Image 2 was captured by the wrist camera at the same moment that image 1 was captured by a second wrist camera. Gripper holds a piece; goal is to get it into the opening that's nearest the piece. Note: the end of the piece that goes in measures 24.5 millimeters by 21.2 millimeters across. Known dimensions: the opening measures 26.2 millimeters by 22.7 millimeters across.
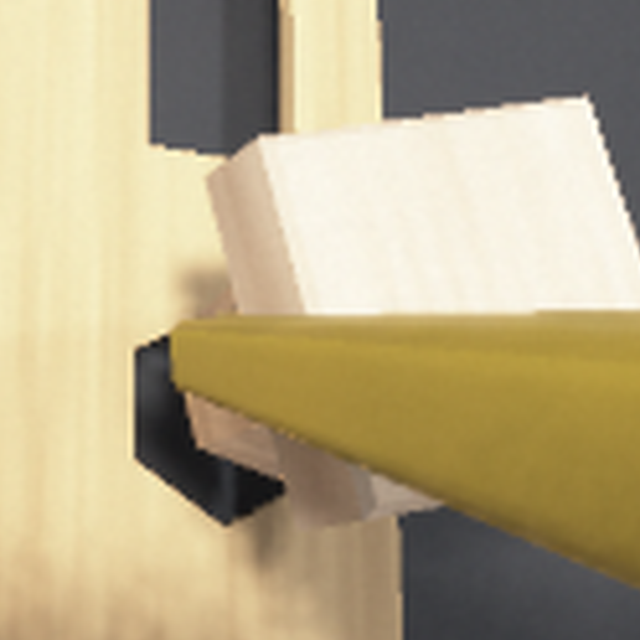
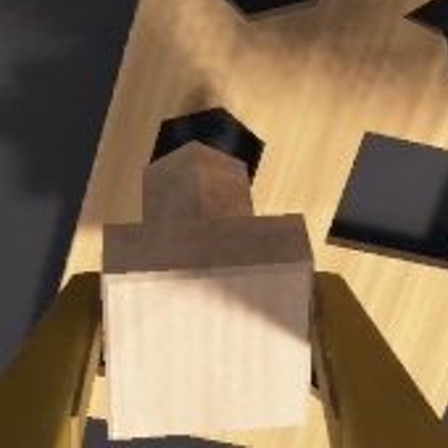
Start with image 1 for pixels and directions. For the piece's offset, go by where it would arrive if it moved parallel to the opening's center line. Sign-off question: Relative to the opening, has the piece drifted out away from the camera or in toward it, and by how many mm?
Out away from the camera, 3.0 mm
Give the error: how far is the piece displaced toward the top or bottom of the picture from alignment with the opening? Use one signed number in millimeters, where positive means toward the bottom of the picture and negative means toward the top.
-2.3 mm
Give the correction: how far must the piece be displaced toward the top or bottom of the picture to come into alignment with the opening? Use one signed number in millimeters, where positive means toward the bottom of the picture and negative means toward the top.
+2.3 mm
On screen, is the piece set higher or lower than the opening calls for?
higher
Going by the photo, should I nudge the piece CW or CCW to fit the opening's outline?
Nudge it 15° CW.
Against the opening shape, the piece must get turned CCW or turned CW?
CW
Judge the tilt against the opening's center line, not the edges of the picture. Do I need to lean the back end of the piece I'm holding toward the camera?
No.
